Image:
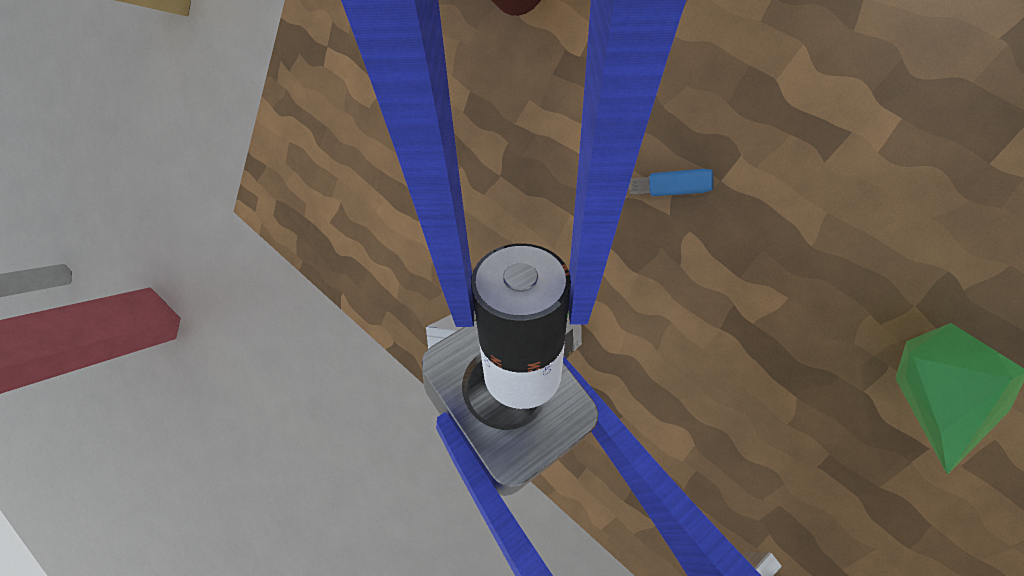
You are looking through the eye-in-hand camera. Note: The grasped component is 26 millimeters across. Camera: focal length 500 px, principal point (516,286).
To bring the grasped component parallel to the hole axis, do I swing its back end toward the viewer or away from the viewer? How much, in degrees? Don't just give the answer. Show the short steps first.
Tip at (522,373)
50 mm back along its center line: (520,278)
If it were straight, that would be at (549,304)
The difference has a component of 17.2 px away from the viewer
At about 3.37 px/mm, that's 17.2 / 3.37 = 5.1 mm
Its back end leans asin(5.1 / 50) = 6° that way, so its tip points toward the viewer
Answer: 6° toward
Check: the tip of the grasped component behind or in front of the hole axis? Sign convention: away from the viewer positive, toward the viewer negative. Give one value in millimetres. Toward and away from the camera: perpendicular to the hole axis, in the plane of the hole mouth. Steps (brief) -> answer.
Tip at (522,373), hole at (505,386)
Gap along the axis ≈ 13.6 mm
Pushed straight in, it lands at (517,386)
Its miss has a component of 4.2 px away from the viewer
Scale that way ≈ 2.66 px/mm
Offset = 4.2 / 2.66 = 1.6 mm
Answer: 1.6
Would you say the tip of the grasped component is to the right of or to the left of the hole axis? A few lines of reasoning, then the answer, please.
Tip at (522,373), hole at (505,386)
Gap along the axis ≈ 13.6 mm
Pushed straight in, it lands at (517,386)
Its miss has a component of 11.8 px to the right
Scale that way ≈ 2.78 px/mm
Offset = 11.8 / 2.78 = 4.2 mm
Answer: right
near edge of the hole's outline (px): (492,421)
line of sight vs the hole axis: 19°
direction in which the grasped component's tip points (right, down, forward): [0.02, 0.63, 0.78]
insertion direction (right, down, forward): [-0.12, 0.50, 0.86]
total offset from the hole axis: 4.5 mm
